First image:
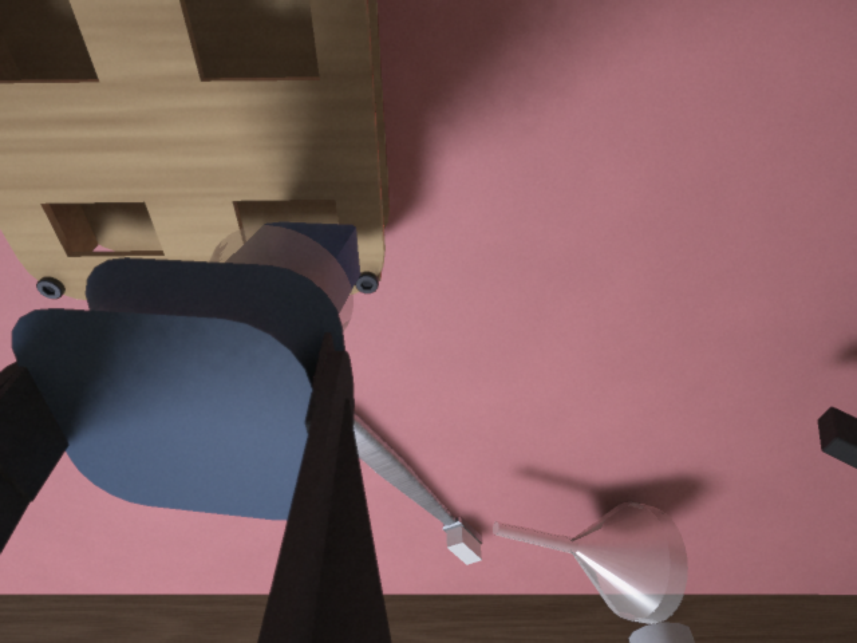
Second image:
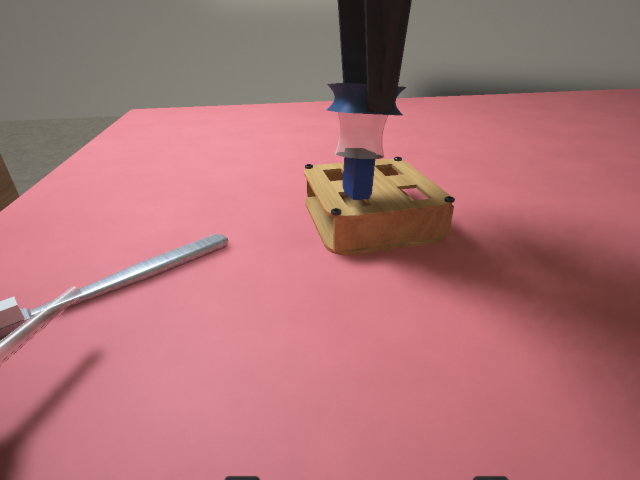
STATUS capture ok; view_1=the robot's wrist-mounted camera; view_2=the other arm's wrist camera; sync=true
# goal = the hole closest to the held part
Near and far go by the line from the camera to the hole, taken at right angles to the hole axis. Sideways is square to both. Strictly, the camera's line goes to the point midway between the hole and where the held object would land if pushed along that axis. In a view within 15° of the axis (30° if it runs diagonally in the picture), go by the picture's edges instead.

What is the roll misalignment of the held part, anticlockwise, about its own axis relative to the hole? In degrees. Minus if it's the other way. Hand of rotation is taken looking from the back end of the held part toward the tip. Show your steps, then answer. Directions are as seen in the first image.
Across its tip, its midline runs from [284, 240] to [354, 243]
Matched to the hole, that would run from [284, 239] to [354, 243]
So it's rolled about 1° anticlockwise
Final answer: 1

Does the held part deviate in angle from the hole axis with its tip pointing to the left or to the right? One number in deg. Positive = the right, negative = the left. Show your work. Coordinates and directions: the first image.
Tip at [319, 241]
50 mm back along its center line: [228, 361]
If it were straight, that would be at [276, 384]
The difference has a component of 53.7 px to the left
At about 5.96 px/mm, that's 53.7 / 5.96 = 9.0 mm
Its back end leans asin(9.0 / 50) = 10° that way, so its tip points to the right
Final answer: 10

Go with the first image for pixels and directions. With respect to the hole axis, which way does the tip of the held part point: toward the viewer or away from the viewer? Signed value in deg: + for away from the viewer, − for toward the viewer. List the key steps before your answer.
If it were straight, the held part would be seen about 32° from end-on
It's seen about 31° from end-on
Its back end leans 32 - 31 = 1° toward the viewer, so its tip points away from the viewer
Final answer: 1

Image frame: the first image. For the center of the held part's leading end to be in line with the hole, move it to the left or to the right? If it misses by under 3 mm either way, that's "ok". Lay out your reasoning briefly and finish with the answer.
Tip at [319, 241], hole at [289, 227]
Gap along the axis ≈ 5.3 mm
Pushed straight in, it lands at [322, 231]
Its miss has a component of 32.5 px to the right
Scale that way ≈ 4.01 px/mm
Offset = 32.5 / 4.01 = 8.1 mm
Final answer: Left
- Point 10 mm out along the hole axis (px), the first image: [281, 247]
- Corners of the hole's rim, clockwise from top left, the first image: [231, 200], [335, 199], [342, 252], [246, 254]
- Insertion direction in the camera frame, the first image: [-0.02, -0.62, 0.79]
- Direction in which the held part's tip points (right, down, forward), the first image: [0.13, -0.53, 0.84]
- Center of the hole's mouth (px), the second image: [353, 198]
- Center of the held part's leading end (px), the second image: [356, 196]
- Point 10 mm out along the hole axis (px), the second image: [354, 184]
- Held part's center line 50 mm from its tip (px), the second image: [362, 114]
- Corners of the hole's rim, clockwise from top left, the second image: [337, 192], [359, 190], [371, 205], [348, 207]
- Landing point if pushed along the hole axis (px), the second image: [355, 203]
